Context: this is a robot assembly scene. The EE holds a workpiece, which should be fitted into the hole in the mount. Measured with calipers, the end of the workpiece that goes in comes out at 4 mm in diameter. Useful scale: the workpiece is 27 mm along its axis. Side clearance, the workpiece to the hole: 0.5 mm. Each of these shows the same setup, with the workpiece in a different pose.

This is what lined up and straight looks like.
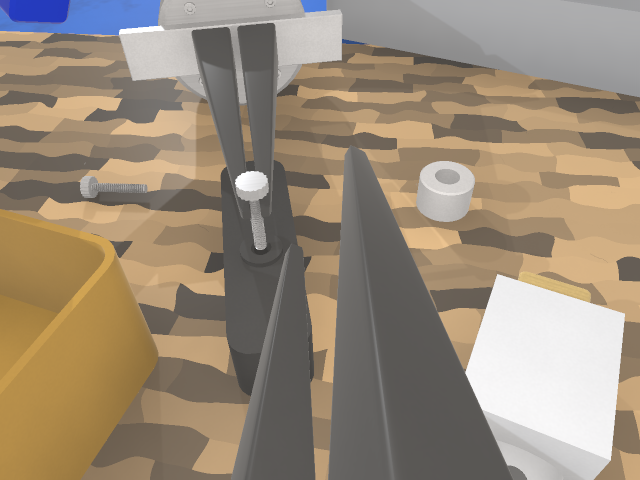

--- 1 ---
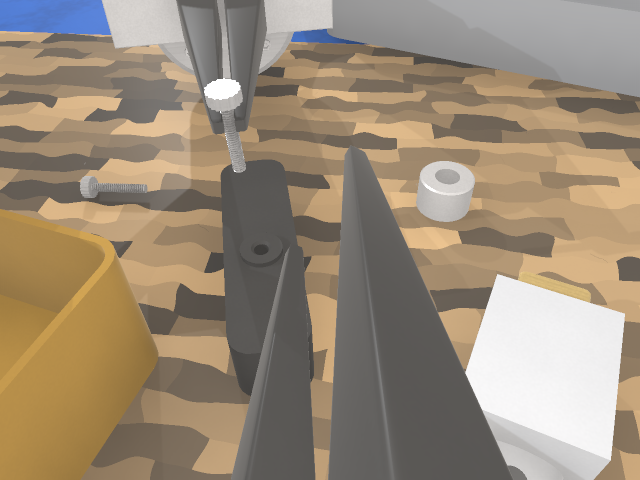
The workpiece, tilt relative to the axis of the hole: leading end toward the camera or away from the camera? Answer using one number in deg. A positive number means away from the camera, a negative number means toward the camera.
3.3
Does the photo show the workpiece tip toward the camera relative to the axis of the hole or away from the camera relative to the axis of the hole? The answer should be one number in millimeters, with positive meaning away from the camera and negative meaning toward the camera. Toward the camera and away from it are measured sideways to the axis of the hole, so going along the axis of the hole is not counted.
5.7

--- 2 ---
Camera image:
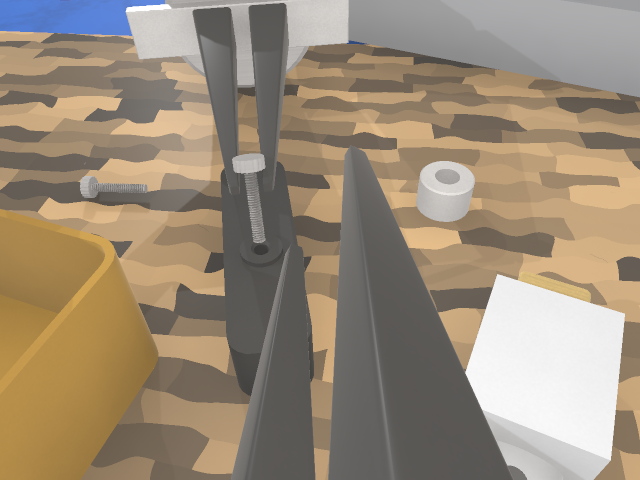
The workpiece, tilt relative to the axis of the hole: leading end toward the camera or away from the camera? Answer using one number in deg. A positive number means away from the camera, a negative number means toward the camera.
-23.0
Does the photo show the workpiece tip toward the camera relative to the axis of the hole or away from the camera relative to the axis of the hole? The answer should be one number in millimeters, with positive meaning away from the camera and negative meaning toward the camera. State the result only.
-1.9

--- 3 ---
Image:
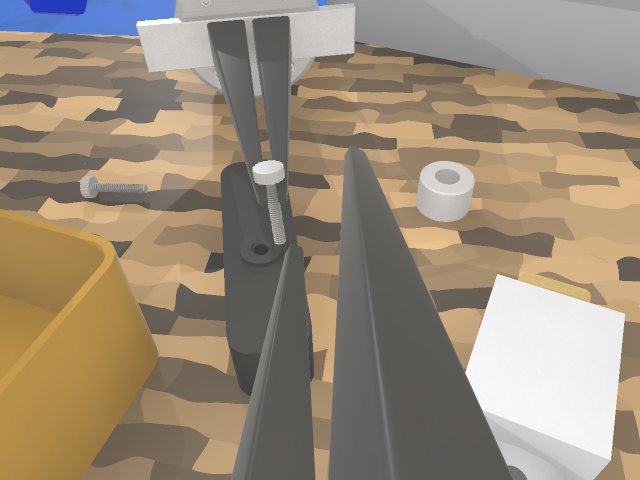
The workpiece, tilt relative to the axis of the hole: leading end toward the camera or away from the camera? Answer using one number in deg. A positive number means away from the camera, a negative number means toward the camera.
-12.1
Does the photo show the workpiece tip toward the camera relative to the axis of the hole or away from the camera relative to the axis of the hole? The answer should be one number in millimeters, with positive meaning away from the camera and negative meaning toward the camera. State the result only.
1.2

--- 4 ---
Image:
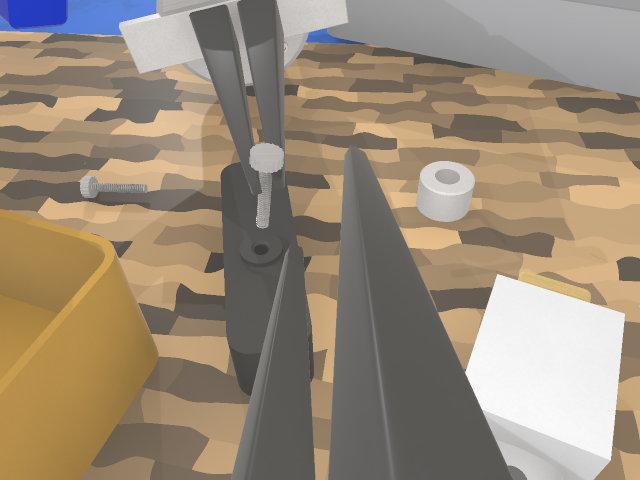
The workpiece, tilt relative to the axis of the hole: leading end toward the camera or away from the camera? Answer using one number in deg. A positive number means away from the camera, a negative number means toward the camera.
-0.4

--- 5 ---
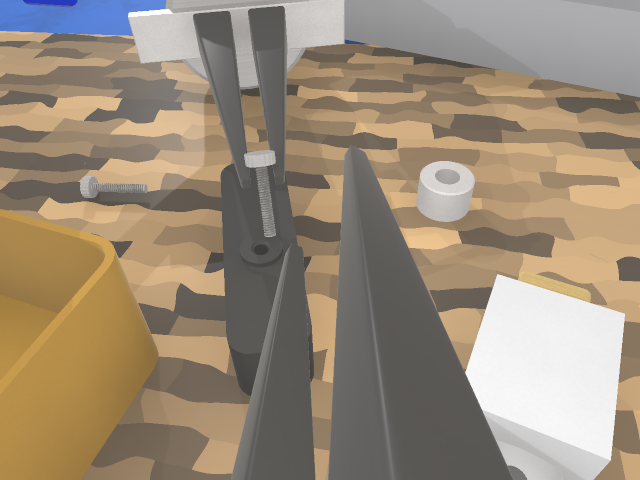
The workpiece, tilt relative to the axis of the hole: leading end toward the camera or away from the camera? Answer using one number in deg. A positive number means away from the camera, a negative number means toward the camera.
-27.3
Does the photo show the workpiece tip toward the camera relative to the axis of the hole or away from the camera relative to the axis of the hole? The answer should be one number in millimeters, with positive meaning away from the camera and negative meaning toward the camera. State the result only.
2.3

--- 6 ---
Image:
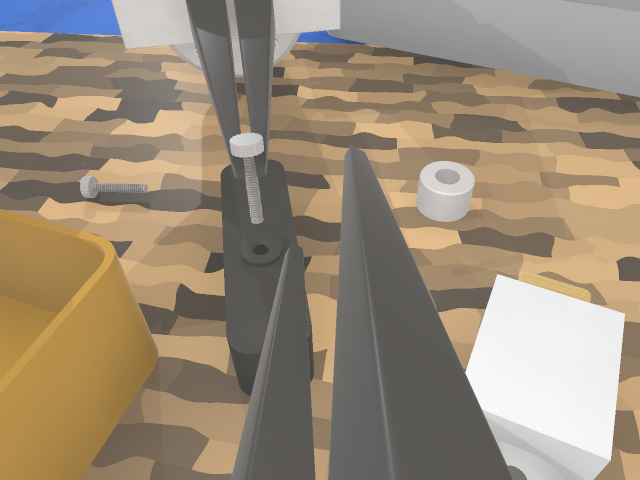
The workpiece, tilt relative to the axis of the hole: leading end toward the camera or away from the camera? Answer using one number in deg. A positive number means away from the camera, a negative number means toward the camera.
-12.5
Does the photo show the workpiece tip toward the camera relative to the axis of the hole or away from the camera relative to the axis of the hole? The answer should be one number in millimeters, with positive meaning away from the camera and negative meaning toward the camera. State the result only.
0.4

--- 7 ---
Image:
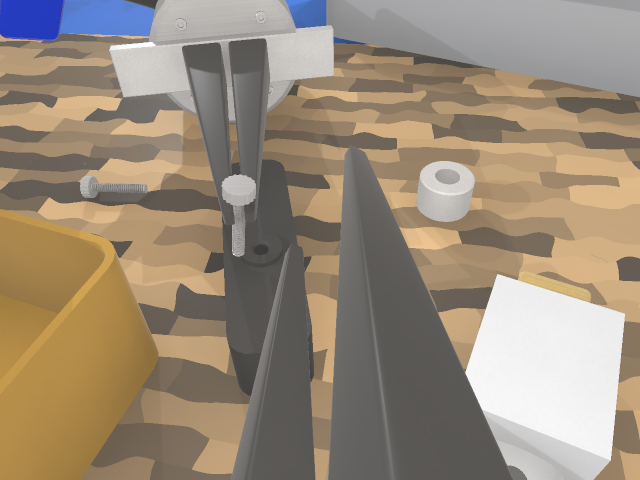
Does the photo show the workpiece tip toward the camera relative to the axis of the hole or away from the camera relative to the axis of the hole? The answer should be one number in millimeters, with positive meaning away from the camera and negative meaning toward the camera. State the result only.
-4.3
